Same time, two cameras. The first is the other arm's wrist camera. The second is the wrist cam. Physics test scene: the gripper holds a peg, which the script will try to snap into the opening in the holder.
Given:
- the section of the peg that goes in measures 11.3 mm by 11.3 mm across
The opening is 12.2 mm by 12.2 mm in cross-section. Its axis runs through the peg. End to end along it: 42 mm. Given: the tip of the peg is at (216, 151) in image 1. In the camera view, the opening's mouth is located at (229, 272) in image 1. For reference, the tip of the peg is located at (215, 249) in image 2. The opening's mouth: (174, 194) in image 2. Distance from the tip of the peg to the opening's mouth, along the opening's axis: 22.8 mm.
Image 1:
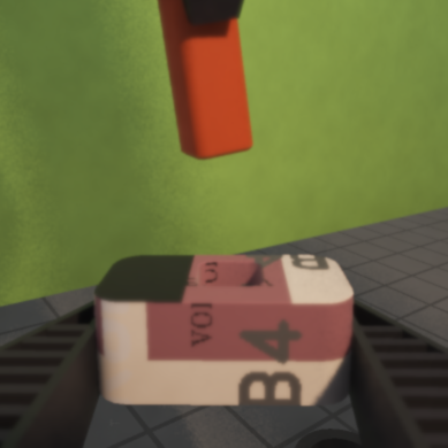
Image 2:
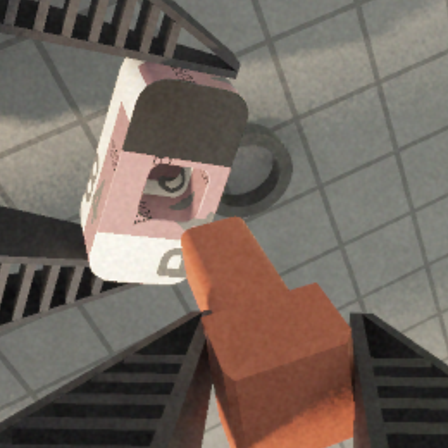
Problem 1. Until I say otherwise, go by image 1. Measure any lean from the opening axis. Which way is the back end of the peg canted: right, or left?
It's canted left.
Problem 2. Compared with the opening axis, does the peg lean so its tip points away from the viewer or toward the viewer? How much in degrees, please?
away, 4°
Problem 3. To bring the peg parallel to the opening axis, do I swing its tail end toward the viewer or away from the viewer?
away
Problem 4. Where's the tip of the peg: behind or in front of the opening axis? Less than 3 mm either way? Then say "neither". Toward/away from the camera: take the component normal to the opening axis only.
neither
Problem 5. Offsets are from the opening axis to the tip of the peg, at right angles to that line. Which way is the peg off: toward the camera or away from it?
Away from the camera, 1.7 mm.
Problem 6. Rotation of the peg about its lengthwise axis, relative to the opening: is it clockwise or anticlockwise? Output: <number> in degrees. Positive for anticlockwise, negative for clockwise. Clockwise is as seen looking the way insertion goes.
25
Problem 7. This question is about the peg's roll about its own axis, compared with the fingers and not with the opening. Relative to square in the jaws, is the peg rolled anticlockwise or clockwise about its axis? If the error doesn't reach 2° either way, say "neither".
anticlockwise
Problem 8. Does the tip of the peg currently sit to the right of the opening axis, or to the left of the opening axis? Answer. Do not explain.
left
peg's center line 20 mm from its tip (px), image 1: (201, 40)
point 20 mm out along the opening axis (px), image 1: (229, 167)
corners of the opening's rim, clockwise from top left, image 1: (200, 261), (261, 261), (264, 286), (194, 285)
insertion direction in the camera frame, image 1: [0.01, 0.99, 0.15]
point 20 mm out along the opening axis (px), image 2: (198, 251)
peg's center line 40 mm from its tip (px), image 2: (293, 398)
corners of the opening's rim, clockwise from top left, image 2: (152, 162), (212, 171), (194, 223), (135, 217)
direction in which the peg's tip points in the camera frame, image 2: [-0.35, -0.27, 0.90]
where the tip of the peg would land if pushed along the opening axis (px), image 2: (185, 185)
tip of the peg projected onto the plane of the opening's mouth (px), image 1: (218, 269)
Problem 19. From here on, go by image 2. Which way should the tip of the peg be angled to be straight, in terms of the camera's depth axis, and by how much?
Toward the camera, 8°
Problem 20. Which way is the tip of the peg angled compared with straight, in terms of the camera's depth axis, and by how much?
Away from the camera, 8°
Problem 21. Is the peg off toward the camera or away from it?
toward
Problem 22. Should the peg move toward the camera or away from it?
away
